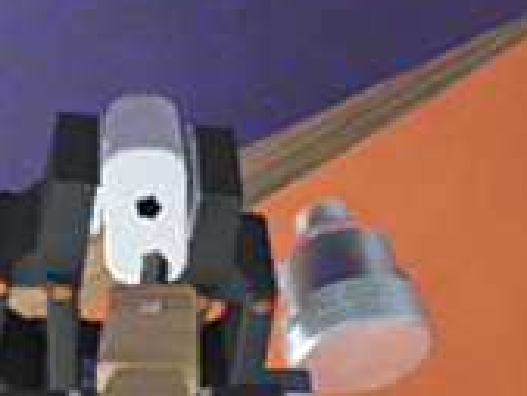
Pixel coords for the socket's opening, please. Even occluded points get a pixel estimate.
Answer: [148, 207]
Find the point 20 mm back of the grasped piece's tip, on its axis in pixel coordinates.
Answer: [151, 310]
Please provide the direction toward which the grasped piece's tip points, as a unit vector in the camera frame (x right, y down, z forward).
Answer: [-0.01, -0.25, 0.97]
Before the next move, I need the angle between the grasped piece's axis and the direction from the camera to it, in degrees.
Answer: 25.6
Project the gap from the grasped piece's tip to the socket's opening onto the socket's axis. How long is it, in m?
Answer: 0.0172 m
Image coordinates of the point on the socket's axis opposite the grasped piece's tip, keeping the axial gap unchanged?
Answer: [150, 241]
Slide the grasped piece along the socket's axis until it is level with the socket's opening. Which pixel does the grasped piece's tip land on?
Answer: [152, 226]
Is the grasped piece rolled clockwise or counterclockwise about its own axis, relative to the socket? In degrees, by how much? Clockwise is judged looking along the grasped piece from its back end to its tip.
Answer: Can't tell exactly from this view: probably between 22.0° clockwise and 8.0° counterclockwise. A closer look or another angle would help.
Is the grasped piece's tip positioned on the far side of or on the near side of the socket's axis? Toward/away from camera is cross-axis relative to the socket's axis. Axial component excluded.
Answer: far side
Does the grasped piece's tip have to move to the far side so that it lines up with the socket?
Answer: no
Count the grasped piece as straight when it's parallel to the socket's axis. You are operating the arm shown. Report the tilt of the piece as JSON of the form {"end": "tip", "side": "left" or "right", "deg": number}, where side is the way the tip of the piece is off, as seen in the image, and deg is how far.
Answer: {"end": "tip", "side": "right", "deg": 3.5}
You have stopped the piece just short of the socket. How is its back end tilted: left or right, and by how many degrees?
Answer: Left, 3.5°
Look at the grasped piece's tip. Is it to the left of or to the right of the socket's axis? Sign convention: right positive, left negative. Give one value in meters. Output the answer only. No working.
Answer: 0.0005
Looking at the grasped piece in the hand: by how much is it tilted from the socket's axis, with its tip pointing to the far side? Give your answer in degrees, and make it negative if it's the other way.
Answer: -0.1
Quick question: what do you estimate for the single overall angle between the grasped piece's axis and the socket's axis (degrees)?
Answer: 3.5
